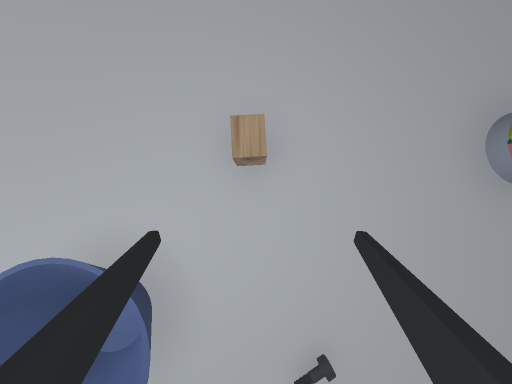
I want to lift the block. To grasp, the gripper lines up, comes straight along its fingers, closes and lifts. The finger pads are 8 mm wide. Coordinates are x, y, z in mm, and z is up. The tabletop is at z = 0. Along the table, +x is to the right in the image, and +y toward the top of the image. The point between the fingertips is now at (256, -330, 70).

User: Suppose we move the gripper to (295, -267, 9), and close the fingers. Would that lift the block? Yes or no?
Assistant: No

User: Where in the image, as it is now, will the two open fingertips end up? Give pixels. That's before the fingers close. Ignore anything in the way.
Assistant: (245, 147) and (361, 147)
